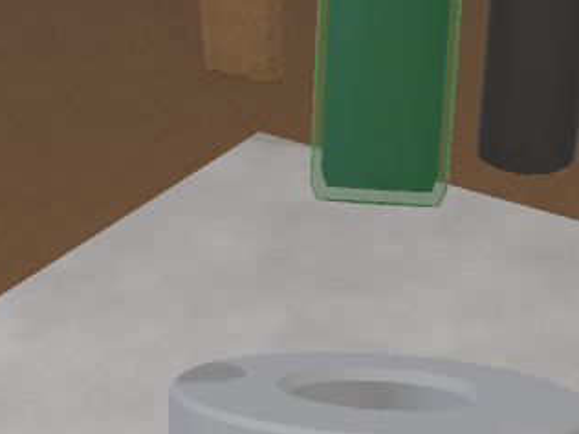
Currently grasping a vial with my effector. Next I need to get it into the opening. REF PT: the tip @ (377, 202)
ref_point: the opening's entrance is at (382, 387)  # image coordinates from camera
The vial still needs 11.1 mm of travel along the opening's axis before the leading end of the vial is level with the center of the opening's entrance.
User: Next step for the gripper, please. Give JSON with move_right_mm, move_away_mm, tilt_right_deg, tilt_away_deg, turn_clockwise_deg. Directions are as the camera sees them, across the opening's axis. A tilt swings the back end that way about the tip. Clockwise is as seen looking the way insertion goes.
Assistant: {"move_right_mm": 0.9, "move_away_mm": -0.4, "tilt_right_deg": 0, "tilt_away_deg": 0, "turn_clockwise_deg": 0}
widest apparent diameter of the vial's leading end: 123 px
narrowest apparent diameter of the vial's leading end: 3 px
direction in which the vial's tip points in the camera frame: [-0.06, 0.97, 0.24]
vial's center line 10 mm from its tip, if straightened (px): (387, 26)
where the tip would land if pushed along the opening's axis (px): (367, 385)
